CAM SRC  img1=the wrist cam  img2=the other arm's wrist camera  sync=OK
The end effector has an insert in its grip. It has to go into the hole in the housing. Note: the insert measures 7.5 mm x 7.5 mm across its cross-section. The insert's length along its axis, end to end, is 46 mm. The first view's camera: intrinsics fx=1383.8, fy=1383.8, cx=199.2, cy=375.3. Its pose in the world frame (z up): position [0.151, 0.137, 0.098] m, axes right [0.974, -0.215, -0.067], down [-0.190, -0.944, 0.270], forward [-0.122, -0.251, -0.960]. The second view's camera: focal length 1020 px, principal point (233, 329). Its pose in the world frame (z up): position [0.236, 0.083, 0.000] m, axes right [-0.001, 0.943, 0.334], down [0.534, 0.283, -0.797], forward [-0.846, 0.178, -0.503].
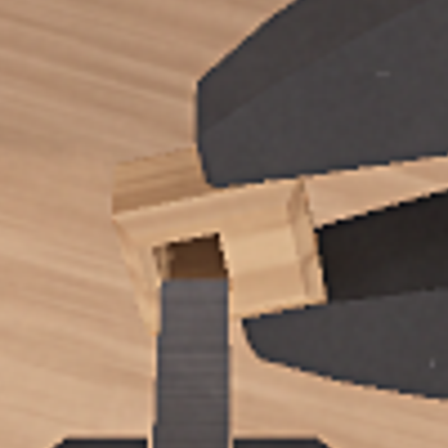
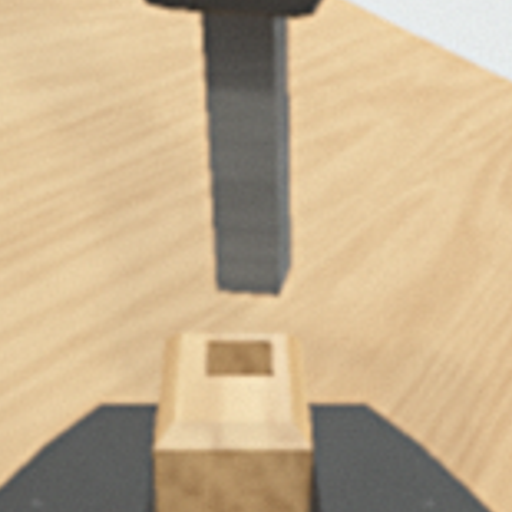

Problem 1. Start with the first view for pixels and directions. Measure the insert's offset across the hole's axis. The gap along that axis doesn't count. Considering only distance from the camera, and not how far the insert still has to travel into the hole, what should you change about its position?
Move it farther from the camera
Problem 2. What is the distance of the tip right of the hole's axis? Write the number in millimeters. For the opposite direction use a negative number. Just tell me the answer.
+0.2
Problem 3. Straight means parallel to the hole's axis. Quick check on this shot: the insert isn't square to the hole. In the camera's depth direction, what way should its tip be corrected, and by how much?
Away from the camera, 3°
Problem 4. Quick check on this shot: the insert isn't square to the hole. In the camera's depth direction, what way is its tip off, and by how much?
Toward the camera, 3°
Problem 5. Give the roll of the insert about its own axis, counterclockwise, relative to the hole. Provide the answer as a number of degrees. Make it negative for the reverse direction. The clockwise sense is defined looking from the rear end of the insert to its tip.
-13
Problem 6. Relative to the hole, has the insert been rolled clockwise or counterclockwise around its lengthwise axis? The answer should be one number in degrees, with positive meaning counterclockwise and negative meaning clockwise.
-13
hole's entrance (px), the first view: (192, 268)
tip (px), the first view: (194, 305)
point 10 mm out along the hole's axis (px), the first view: (192, 313)
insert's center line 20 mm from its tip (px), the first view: (192, 417)
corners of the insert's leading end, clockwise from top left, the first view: (160, 277), (228, 277), (227, 332), (161, 332)
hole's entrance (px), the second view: (239, 358)
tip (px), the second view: (254, 280)
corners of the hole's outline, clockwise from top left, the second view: (207, 340), (271, 340), (273, 377), (205, 377)
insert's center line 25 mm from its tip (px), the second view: (247, 69)
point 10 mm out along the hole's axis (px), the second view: (239, 288)
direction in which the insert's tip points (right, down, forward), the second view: [0.04, 0.86, 0.51]
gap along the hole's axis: 11.4 mm
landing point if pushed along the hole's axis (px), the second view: (253, 361)
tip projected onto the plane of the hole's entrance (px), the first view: (194, 255)
